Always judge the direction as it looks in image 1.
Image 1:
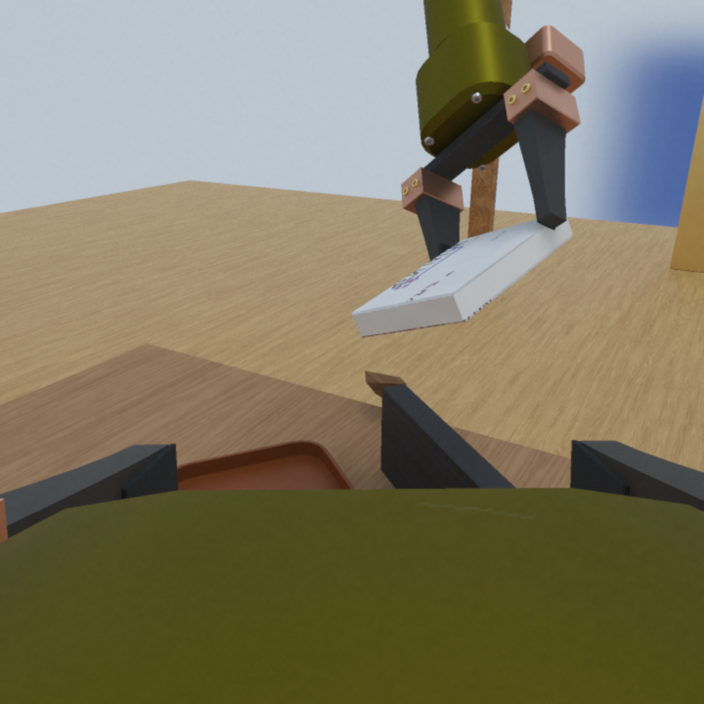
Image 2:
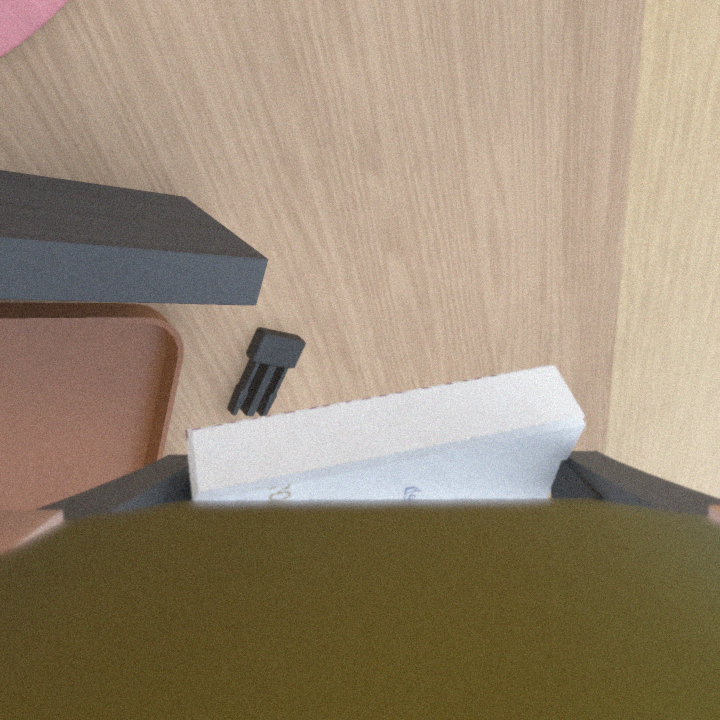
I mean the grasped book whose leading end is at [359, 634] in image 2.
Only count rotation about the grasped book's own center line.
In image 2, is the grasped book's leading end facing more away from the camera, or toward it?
away

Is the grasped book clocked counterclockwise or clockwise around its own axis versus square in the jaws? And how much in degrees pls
clockwise, 15°
